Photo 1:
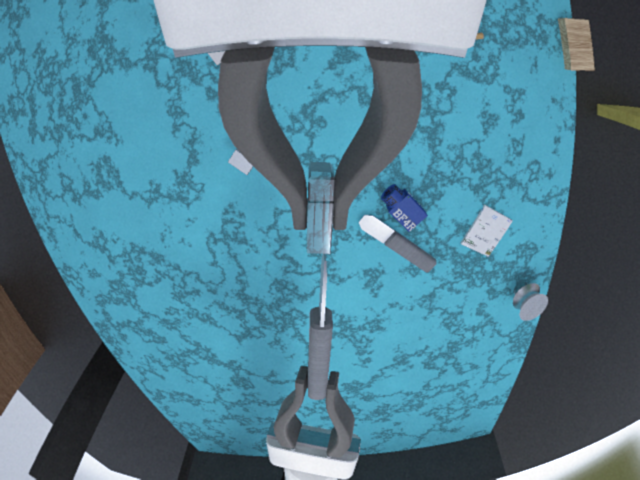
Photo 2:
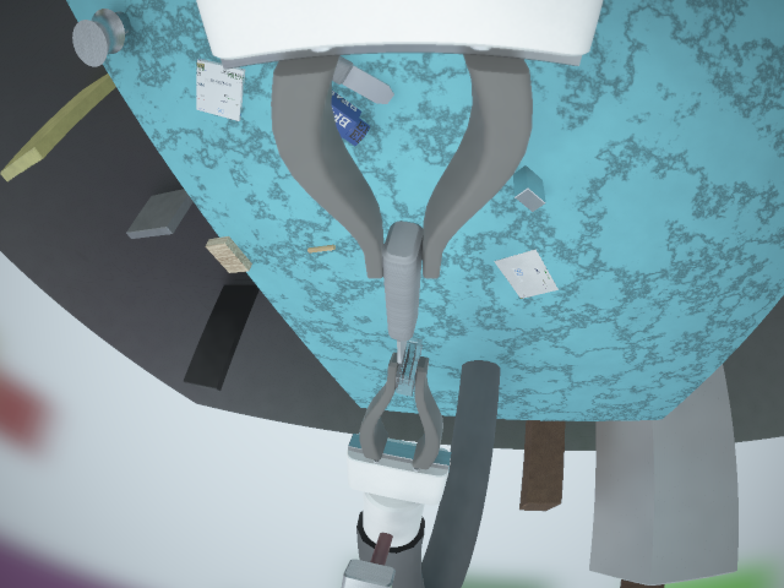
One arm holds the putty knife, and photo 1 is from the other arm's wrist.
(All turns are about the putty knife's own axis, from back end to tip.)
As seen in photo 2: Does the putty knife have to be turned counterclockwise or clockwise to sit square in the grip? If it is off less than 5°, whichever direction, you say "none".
Counterclockwise

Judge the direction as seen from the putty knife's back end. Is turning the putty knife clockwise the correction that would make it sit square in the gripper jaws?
No
